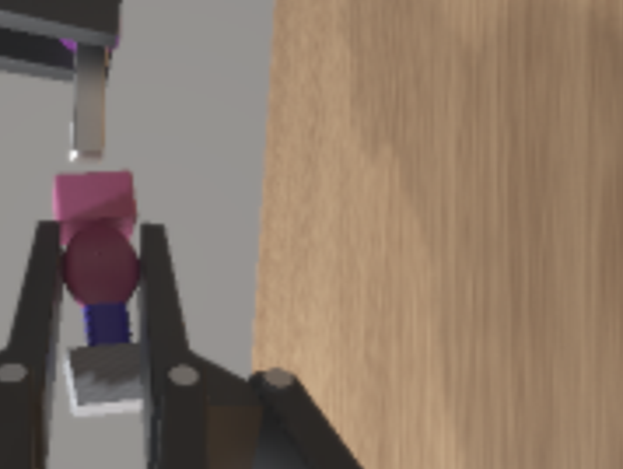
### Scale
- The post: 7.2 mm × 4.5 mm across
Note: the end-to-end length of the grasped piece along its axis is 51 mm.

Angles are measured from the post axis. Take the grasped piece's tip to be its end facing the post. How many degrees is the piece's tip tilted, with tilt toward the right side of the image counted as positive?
-7°
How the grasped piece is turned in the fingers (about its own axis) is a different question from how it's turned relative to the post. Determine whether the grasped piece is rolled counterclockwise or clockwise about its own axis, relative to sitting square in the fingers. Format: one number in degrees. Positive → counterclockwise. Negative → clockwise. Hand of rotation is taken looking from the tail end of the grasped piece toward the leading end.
-5
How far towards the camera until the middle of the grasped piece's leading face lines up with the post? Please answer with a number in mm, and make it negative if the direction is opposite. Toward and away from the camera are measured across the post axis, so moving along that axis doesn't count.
0.7
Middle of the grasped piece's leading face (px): (91, 186)
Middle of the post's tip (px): (87, 159)
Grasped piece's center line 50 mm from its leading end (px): (116, 404)
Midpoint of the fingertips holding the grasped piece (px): (100, 262)
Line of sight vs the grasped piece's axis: 64°
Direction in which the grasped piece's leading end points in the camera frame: [-0.12, -0.94, 0.32]
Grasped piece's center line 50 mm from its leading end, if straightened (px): (85, 405)
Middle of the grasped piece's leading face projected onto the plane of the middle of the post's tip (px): (91, 160)
